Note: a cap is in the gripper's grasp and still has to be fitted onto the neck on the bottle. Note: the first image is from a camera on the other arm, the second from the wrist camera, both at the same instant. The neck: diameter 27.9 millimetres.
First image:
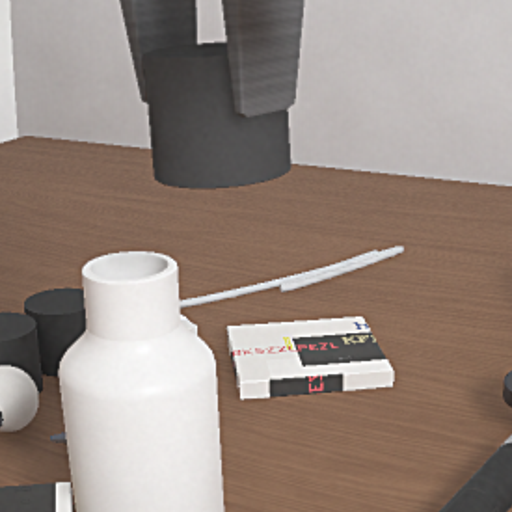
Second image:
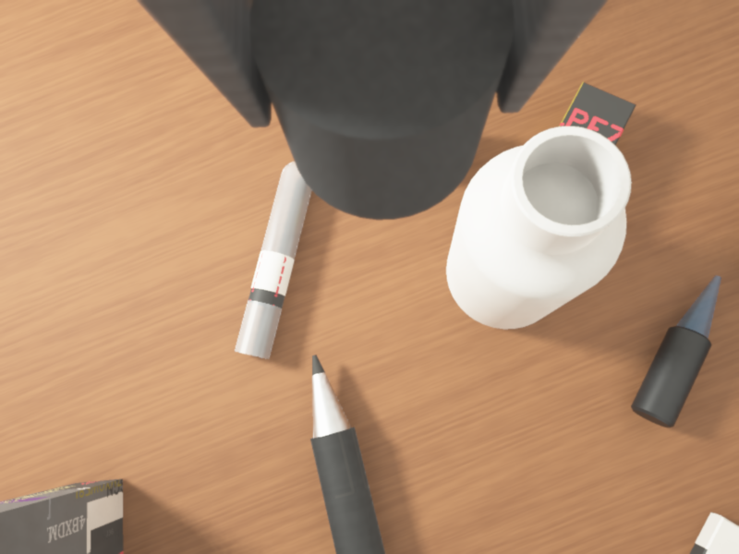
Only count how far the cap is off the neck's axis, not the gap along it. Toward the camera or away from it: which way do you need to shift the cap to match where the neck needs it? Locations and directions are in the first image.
Away
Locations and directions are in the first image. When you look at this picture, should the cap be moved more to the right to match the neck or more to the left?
left
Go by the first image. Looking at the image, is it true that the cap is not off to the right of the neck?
No
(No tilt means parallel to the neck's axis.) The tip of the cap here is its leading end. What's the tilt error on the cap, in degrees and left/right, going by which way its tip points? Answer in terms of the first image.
2° right
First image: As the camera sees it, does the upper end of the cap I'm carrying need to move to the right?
Yes
